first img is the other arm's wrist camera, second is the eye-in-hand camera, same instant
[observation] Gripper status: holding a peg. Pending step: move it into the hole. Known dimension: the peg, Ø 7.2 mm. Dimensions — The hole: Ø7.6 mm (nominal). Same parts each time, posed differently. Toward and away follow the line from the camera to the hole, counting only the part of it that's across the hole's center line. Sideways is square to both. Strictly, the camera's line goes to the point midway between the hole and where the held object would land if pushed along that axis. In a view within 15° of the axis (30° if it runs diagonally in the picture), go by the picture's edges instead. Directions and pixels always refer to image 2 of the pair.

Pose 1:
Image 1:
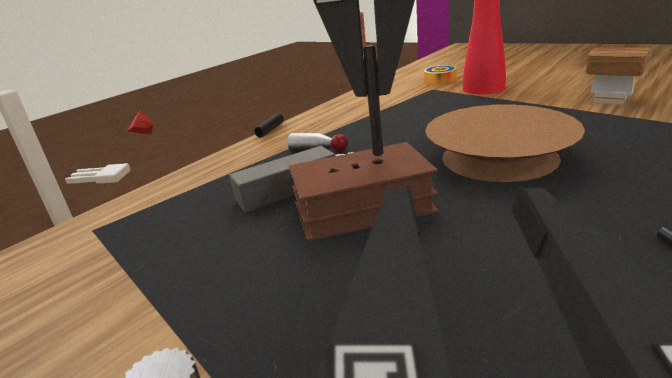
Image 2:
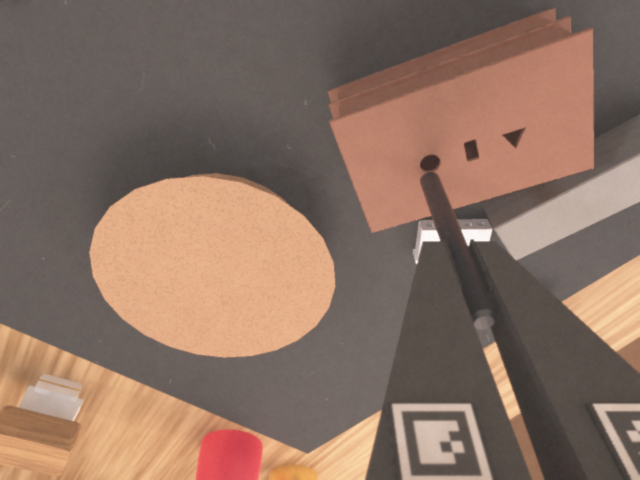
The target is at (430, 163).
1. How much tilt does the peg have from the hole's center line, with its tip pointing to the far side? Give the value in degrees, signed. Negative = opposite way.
0

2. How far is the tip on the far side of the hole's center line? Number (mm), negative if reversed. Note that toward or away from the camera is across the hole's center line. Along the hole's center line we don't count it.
+4.1
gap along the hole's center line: 2.9 mm

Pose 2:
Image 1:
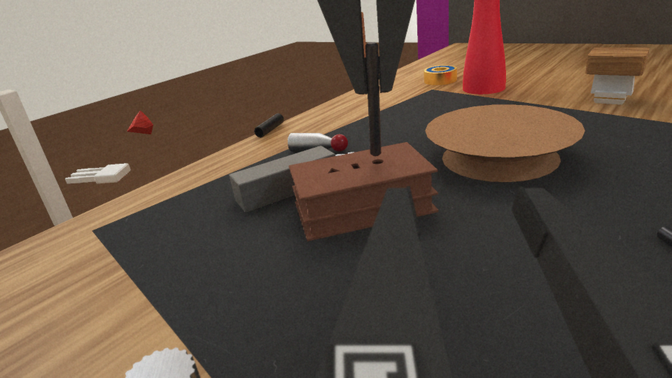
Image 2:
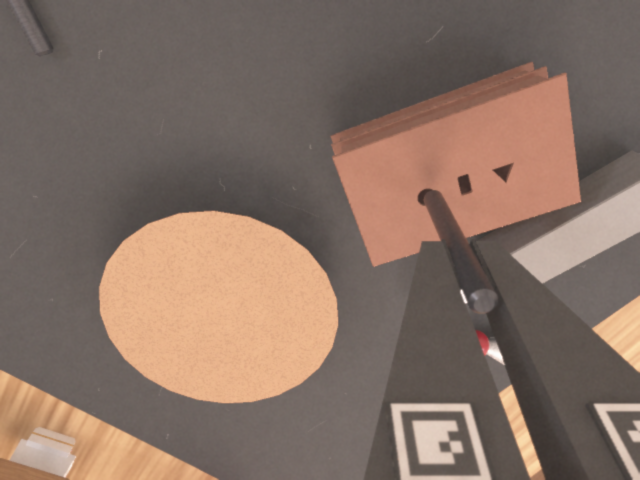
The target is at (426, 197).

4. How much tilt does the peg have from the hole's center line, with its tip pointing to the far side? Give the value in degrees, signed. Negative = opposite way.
+3

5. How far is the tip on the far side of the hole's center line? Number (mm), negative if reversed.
-1.6
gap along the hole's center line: 6.1 mm

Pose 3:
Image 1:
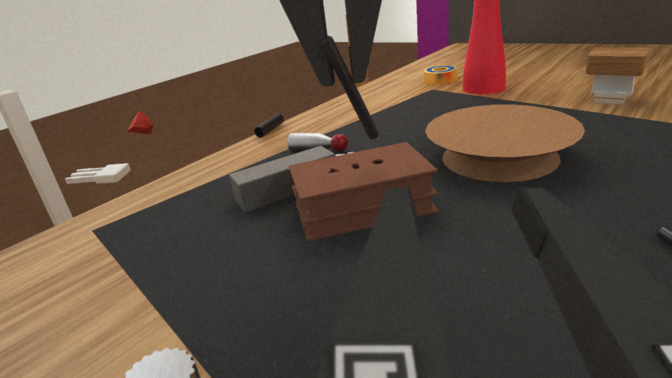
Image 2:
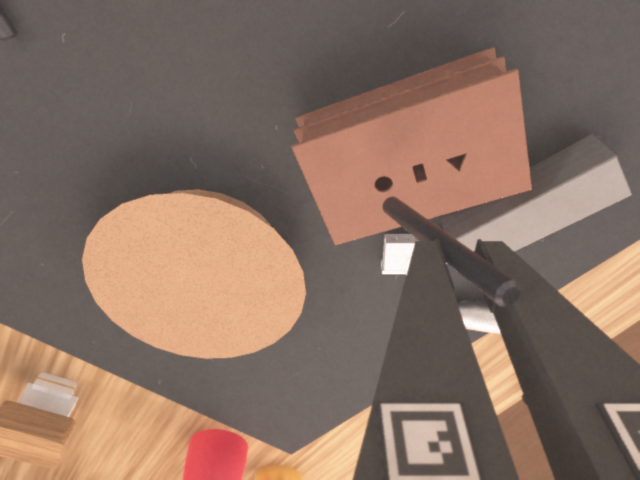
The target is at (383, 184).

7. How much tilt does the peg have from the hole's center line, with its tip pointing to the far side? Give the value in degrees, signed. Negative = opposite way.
+8

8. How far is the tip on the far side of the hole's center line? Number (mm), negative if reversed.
-1.3
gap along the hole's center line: 17.9 mm

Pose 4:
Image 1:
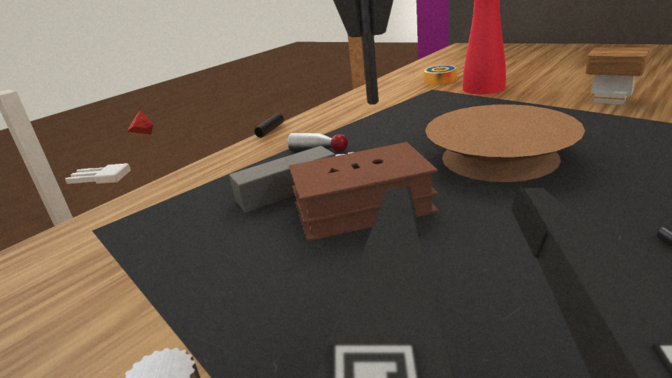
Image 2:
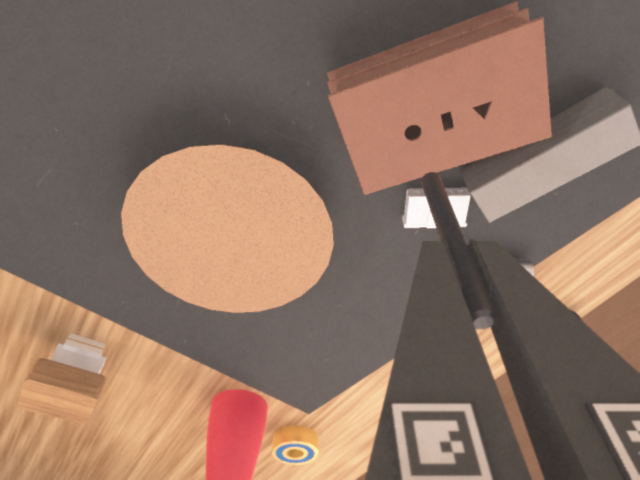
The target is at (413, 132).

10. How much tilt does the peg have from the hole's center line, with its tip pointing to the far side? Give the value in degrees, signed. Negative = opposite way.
0

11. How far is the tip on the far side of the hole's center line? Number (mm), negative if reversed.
0.0
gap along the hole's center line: 39.3 mm

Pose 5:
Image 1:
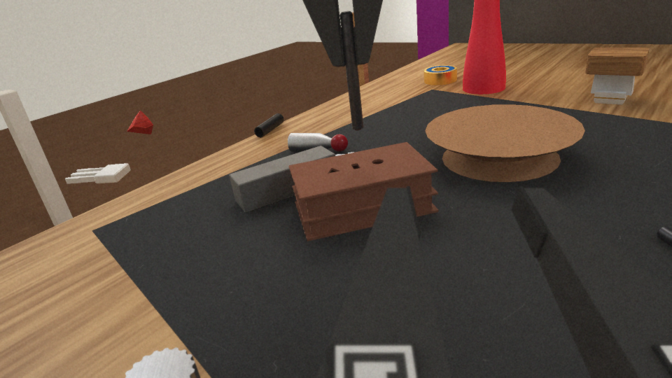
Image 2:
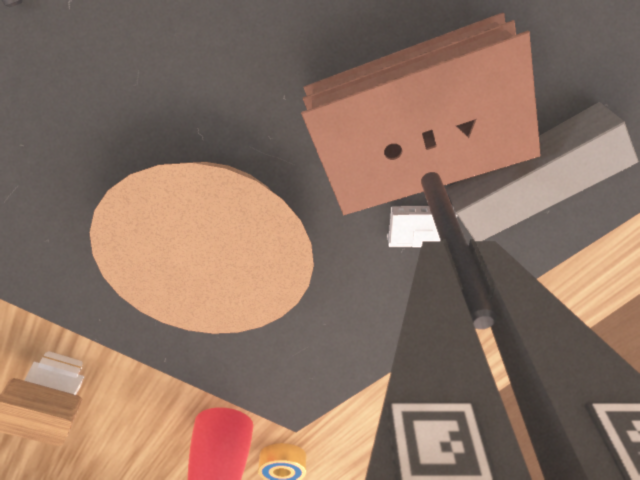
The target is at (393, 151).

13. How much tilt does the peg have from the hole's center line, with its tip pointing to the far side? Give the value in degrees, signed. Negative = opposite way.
0
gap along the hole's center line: 23.8 mm

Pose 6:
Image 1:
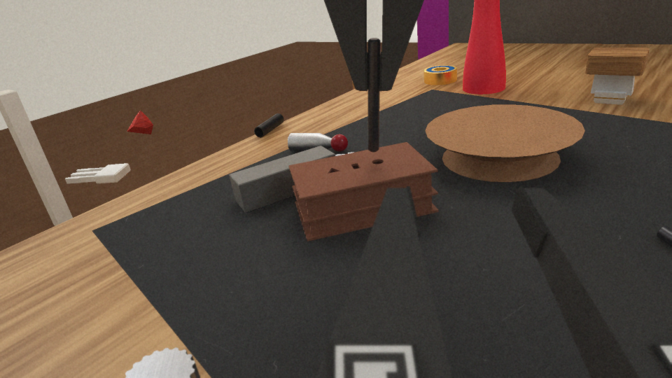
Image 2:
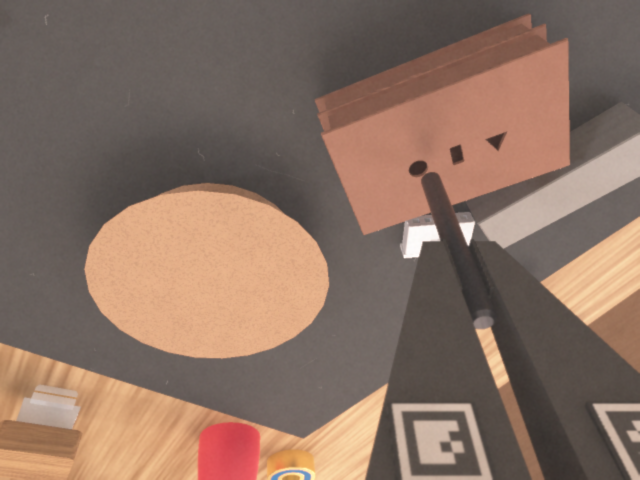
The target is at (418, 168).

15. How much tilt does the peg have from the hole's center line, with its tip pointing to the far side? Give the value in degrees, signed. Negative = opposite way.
+5
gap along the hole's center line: 8.4 mm
